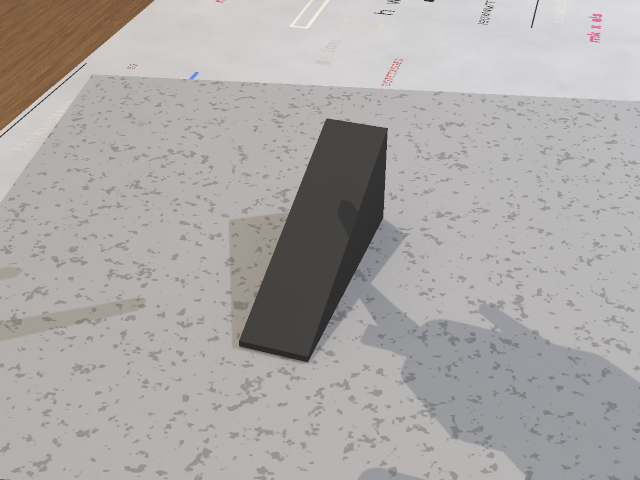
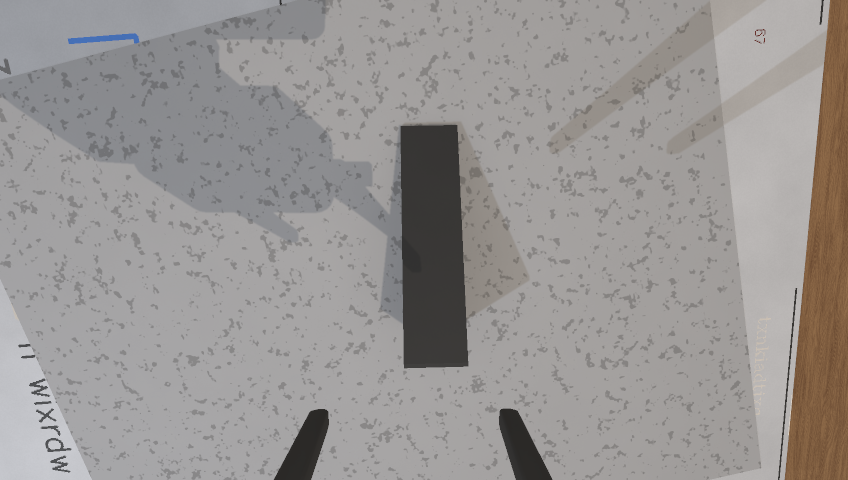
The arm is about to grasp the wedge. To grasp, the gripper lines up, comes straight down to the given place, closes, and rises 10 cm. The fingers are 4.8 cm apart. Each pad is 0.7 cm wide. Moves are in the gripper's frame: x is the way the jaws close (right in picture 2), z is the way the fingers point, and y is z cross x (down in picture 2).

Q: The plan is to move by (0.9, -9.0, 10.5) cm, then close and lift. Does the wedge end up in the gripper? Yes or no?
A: No

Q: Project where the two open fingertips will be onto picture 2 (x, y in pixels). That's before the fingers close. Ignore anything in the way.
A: (384, 120) and (482, 121)

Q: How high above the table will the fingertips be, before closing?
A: 1.6 cm
